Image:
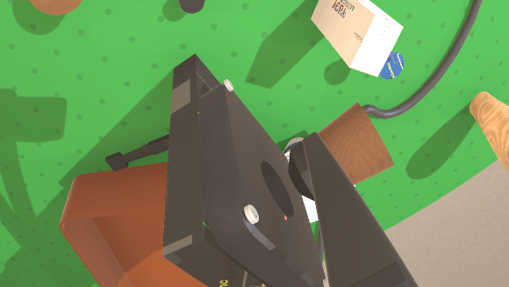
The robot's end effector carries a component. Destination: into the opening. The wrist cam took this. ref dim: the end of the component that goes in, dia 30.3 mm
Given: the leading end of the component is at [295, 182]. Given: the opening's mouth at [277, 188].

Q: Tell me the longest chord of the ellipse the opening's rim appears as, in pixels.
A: 65 px
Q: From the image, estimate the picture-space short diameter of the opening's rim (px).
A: 16 px
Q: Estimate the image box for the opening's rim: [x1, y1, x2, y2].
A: [260, 160, 293, 217]
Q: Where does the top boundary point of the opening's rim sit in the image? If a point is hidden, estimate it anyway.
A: [262, 160]
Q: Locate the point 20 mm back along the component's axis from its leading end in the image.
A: [332, 160]
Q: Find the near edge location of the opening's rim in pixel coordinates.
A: [270, 192]
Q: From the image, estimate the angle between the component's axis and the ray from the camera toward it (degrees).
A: 80 deg
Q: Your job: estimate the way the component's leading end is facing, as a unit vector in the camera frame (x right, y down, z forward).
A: [-0.80, 0.54, 0.27]
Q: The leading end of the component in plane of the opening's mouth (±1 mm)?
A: No
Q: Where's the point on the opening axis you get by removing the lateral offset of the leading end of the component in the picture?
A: [294, 179]
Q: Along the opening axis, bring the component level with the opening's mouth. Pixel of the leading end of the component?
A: [278, 191]
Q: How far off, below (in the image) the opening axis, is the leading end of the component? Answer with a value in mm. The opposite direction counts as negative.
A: +1.2
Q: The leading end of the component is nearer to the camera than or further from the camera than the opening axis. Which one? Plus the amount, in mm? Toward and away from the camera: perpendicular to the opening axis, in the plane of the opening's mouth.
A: Nearer, 1.7 mm
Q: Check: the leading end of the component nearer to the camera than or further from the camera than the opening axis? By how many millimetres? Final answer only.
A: Nearer, 1.7 mm
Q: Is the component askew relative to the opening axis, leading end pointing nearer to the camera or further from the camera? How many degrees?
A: Nearer, 1 deg
